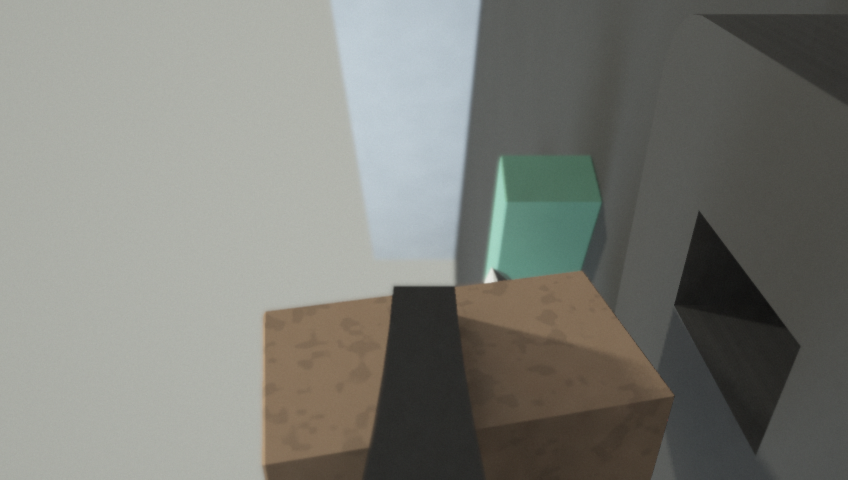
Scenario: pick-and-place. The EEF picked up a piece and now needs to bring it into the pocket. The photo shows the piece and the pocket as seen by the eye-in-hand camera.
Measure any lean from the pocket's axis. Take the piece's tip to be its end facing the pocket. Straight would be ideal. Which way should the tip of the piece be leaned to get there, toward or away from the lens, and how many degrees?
Toward the lens, 9°
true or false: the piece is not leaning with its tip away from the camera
false
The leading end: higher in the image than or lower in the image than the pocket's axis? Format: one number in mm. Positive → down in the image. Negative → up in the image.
6.1
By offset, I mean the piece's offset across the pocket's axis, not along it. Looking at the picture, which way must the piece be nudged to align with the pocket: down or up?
Up
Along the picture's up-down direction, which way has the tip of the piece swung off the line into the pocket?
Upward
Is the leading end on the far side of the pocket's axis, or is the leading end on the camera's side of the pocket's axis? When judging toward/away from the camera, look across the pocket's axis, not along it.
far side
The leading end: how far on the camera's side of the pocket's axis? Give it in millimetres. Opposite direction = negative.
-13.3
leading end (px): (616, 366)
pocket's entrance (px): (724, 321)
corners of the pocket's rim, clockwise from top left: (698, 209), (800, 346), (755, 456), (673, 305)
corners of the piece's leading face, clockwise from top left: (585, 273), (675, 395), (652, 475), (573, 346)
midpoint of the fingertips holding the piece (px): (424, 354)
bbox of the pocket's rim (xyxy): [673, 209, 800, 456]
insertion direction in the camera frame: [1.00, 0.00, 0.00]
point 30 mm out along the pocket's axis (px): (490, 321)
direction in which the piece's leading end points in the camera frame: [0.98, -0.11, 0.17]
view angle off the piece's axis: 65°
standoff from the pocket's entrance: 10.2 mm
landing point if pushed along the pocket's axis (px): (685, 366)
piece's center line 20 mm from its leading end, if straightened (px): (480, 366)
